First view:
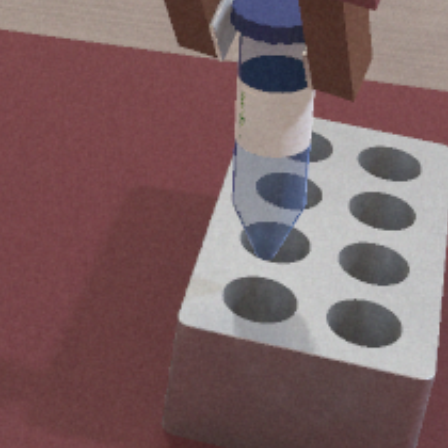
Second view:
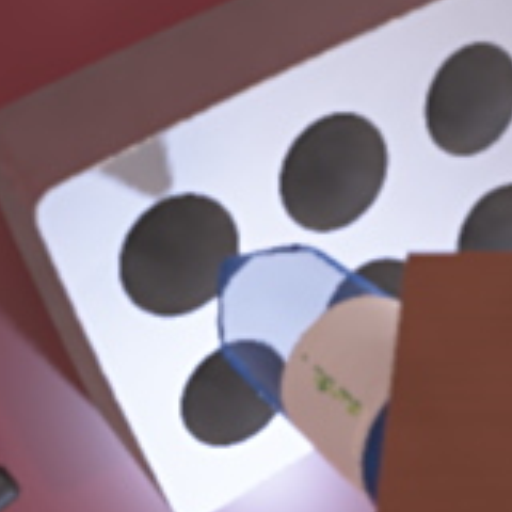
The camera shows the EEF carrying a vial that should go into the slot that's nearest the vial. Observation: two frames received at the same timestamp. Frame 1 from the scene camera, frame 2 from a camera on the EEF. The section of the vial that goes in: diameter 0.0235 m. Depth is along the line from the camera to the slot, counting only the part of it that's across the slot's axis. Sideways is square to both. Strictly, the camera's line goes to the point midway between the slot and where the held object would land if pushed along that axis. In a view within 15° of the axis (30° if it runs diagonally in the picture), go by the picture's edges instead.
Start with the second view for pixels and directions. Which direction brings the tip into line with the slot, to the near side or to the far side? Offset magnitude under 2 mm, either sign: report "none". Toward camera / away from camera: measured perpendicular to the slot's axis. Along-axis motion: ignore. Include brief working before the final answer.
The second view: tip at [233, 270], slot at [180, 256]
The first view: tip at [265, 254], slot at [260, 299]
Let g be the gap along the axis, d the offset away from the second view's camera, and s the offset downward in the second view
s ≈ -4.5 mm
In the second view it looks 8.5 mm out along the axis: 0.55 g + 0.83 d + 0.02 s = 8.5
In the first view it looks 14.4 mm out along the axis: 0.81 g + 0.21 d - 0.55 s = 14.4
Solving: g = 14.5 mm, d = 0.7 mm
Answer: none
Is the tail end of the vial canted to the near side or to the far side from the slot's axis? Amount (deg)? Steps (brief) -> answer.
If it were straight, the vial would be seen about 36° from end-on
It's seen about 30° from end-on
Its tail end leans 36 - 30 = 6° to the near side, so its tip points to the far side
Answer: Near side, 6°
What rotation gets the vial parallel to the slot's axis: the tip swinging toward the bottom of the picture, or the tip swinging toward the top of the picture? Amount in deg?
0°
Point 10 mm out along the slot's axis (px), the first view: [264, 274]
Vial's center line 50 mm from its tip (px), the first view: [273, 122]
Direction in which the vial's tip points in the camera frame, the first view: [-0.02, 0.87, 0.50]
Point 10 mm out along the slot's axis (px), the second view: [203, 278]
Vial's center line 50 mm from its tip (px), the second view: [374, 388]
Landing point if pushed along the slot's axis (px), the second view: [199, 240]
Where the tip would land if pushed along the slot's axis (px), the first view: [258, 290]
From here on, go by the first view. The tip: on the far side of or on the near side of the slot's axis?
Far side
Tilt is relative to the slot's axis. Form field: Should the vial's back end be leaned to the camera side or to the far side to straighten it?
The back end should be leaned 2° to the far side.
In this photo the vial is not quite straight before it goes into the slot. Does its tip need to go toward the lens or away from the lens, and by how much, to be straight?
Toward the lens, 2°
